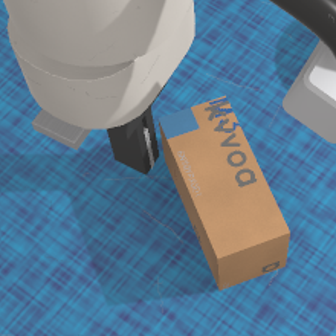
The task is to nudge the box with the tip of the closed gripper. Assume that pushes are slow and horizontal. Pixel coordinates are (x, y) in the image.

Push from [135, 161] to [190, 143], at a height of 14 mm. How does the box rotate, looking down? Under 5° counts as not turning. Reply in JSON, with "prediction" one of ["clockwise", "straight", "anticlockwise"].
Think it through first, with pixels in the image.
In the image, it goes mostly right.
The center of mass is at [222, 193]. Projected to the push's height, it's at [222, 199].
The push's line passes above the center of mass.
Pushing right, above the center of mass, turns it clockwise.
Answer: {"prediction": "clockwise"}
